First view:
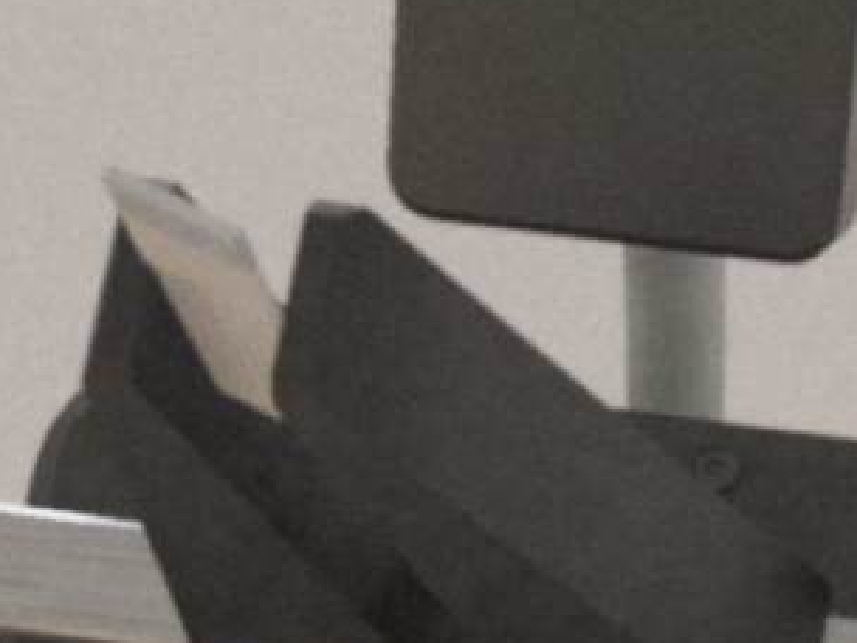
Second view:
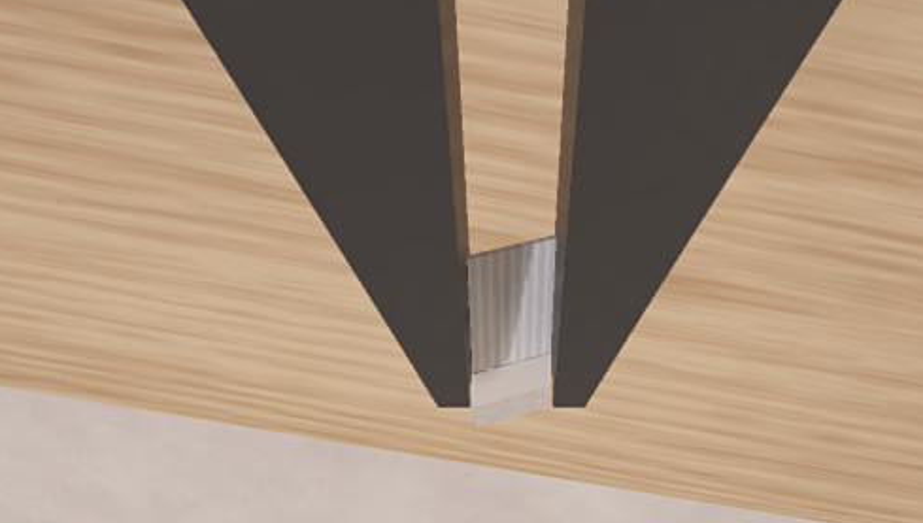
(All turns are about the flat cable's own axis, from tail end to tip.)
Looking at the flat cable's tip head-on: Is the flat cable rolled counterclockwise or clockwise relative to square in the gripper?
clockwise
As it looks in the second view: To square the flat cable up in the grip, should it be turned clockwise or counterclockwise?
clockwise
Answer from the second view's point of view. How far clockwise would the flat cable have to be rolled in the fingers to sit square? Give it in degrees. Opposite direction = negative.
20
